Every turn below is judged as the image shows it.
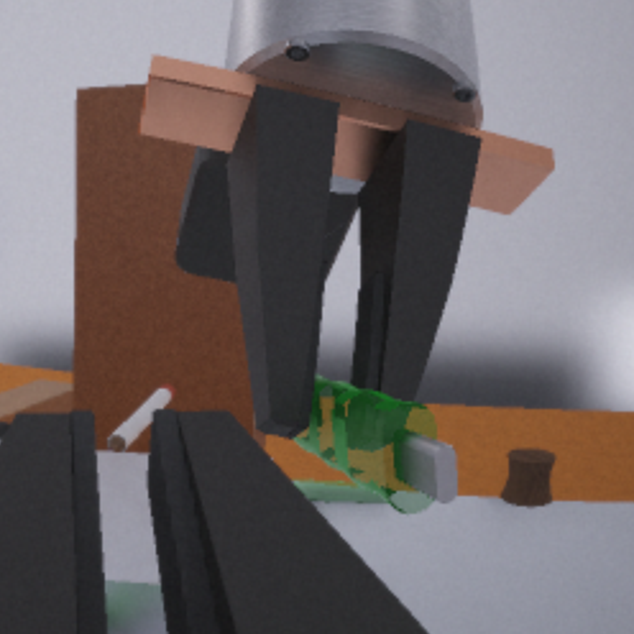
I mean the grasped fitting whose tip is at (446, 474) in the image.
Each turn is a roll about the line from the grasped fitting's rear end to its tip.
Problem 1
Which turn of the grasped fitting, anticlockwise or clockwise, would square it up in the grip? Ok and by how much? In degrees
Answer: clockwise, 19°

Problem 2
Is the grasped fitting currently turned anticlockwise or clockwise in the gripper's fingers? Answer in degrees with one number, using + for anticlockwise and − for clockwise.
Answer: 19
